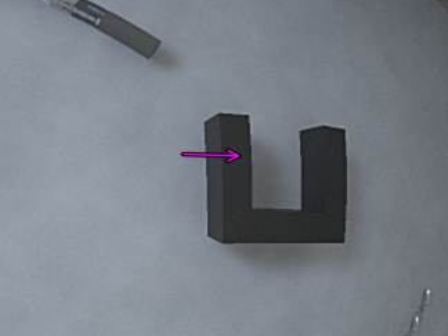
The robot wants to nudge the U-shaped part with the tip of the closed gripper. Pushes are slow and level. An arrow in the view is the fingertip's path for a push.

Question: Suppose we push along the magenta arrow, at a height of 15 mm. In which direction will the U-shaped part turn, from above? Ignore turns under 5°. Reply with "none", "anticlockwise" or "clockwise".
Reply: clockwise
